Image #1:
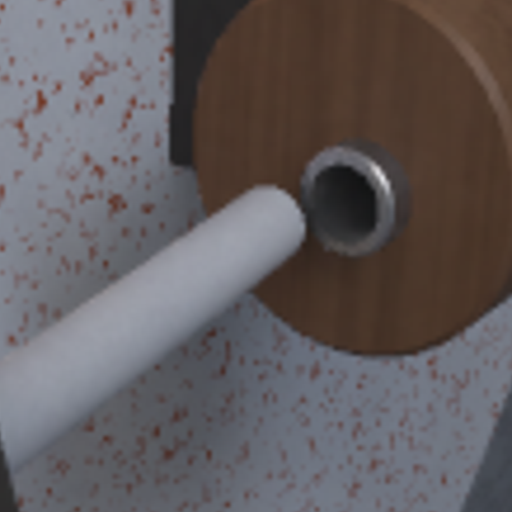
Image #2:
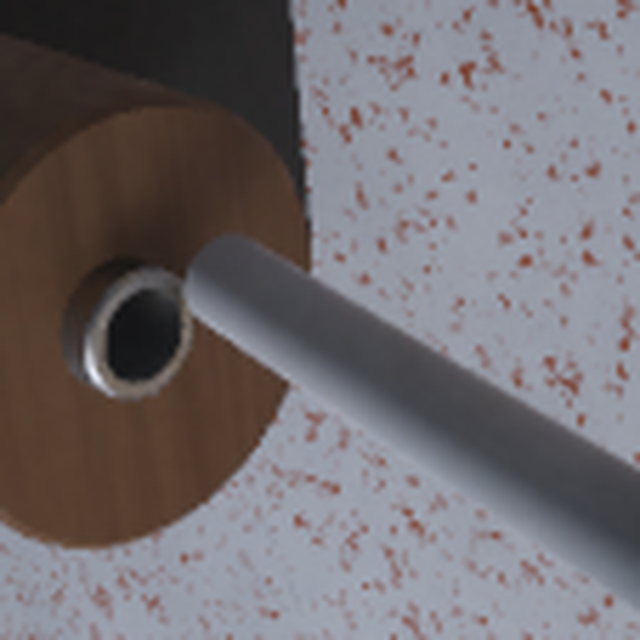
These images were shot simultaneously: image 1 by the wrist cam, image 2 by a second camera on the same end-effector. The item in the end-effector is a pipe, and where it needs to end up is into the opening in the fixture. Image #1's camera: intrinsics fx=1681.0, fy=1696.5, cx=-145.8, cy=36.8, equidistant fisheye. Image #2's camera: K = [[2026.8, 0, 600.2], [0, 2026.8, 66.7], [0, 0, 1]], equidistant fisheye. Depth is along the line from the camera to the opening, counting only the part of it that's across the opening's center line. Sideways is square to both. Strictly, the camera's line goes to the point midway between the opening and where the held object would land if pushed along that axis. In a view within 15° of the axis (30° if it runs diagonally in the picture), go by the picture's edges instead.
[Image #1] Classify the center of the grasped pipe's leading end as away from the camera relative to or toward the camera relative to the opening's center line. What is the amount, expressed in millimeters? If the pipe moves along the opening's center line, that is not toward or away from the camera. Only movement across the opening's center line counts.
7.9 mm away
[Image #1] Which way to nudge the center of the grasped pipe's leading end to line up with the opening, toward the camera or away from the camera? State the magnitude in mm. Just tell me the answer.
7.9 mm toward
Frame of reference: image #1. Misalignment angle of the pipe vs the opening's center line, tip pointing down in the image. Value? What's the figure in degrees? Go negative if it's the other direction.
-5
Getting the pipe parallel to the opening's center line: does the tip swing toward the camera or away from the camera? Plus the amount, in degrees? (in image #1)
8° toward
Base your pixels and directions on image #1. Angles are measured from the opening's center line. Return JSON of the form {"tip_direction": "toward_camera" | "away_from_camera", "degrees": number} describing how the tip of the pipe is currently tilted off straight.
{"tip_direction": "away_from_camera", "degrees": 8}
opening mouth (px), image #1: x=344, y=204
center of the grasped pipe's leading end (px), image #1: x=268, y=223
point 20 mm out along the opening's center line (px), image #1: x=230, y=263
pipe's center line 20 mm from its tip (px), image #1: x=180, y=290
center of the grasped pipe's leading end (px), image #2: x=226, y=280
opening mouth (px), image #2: x=143, y=336
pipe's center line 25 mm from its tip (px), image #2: x=393, y=387
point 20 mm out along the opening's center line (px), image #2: x=301, y=410
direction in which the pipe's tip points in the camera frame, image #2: [-0.64, -0.24, 0.73]
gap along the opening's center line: 2.5 mm
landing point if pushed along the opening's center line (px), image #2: x=207, y=272
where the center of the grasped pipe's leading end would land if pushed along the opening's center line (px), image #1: x=282, y=217
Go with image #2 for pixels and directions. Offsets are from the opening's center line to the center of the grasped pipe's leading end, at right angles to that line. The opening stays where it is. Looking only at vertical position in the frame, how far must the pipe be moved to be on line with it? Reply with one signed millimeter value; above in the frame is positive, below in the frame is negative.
-7.1 mm
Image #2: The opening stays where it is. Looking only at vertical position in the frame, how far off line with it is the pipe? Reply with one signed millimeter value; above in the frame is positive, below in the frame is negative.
+7.1 mm
